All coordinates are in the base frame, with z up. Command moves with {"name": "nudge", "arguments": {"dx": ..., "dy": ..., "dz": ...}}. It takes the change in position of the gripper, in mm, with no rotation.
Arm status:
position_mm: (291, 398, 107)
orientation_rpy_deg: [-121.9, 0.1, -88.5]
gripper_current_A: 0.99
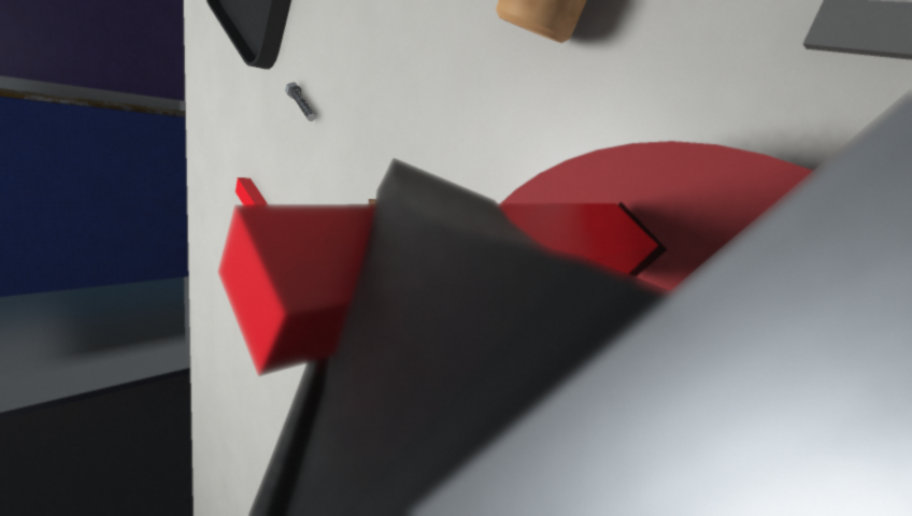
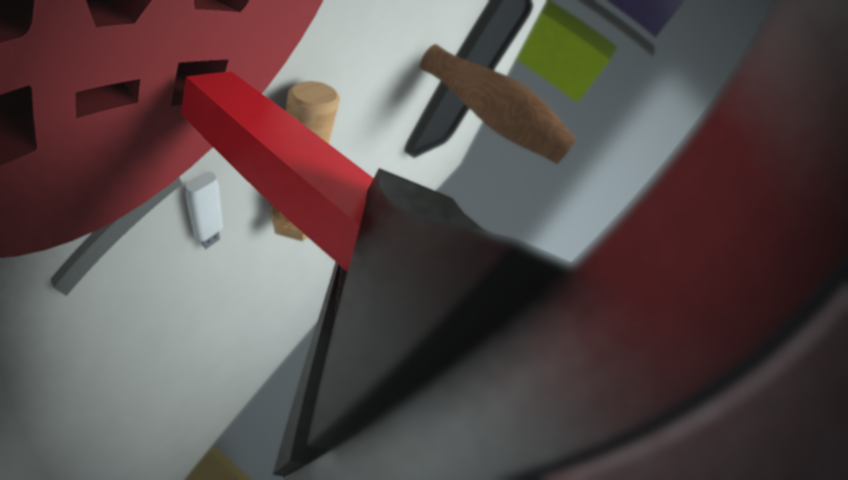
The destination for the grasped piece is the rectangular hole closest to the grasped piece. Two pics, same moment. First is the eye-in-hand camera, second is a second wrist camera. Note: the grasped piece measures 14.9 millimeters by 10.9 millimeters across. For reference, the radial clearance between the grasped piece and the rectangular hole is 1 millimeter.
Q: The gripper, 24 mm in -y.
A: {"name": "nudge", "arguments": {"dx": 0, "dy": -24, "dz": 0}}

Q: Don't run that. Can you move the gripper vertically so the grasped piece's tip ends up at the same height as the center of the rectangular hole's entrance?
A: {"name": "nudge", "arguments": {"dx": 0, "dy": 0, "dz": -4}}
